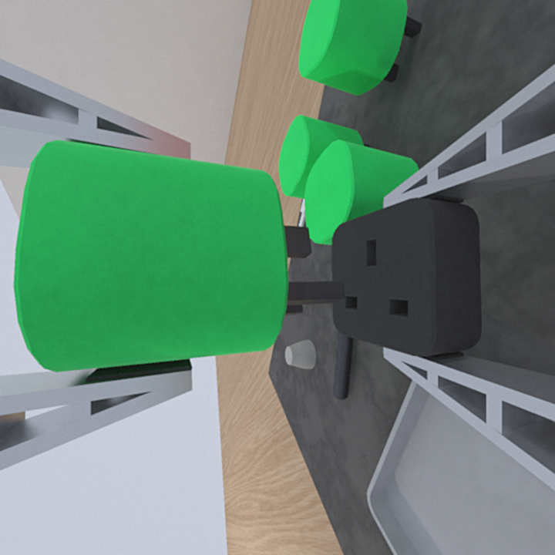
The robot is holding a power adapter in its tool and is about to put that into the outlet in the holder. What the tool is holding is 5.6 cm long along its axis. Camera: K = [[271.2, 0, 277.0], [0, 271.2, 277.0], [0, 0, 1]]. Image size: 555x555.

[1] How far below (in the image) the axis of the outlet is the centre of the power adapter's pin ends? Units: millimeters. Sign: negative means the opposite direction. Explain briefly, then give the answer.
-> Tip at x=311, y=267, outlet at x=370, y=275
Gap along the axis ≈ 23.8 mm
Pushed straight in, it lands at x=378, y=268
Its miss has a component of 7.1 px up in the image
Scale that way ≈ 3.13 px/mm
Offset = 7.1 / 3.13 = 2.3 mm
Answer: -2.3
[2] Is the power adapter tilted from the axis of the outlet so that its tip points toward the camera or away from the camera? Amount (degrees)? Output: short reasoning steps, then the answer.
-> Tip at x=311, y=267
50 mm back along its center line: x=105, y=264
If it were straight, that would be at x=105, y=264
The difference has a component of 0.0 px away from the camera
At about 1.08 px/mm, that's 0.0 / 1.08 = 0.0 mm
Its rear end leans asin(0.0 / 50) = 0° that way
Answer: 0°
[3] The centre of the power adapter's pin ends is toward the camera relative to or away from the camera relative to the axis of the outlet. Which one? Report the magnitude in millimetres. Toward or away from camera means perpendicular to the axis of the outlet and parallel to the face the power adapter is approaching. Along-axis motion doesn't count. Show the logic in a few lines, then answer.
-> Tip at x=311, y=267, outlet at x=370, y=275
Gap along the axis ≈ 23.8 mm
Pushed straight in, it lands at x=378, y=268
Its miss has a component of 7.7 px toward the camera
Scale that way ≈ 2.17 px/mm
Offset = 7.7 / 2.17 = 3.5 mm
Answer: Toward, 3.5 mm
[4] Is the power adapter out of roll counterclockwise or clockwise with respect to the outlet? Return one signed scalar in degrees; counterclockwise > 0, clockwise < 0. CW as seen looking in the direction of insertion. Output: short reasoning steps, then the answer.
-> Across its tip, its midline runs from x=306, y=230 to x=316, y=308
Matched to the outlet, that would run from x=310, y=227 to x=311, y=308
So it's rolled about 13° counterclockwise
Answer: 13
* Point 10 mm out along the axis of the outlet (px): x=344, y=275
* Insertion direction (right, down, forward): [0.93, 0.00, 0.36]
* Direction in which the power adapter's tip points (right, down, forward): [0.93, 0.00, 0.36]
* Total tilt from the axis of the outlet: 0°
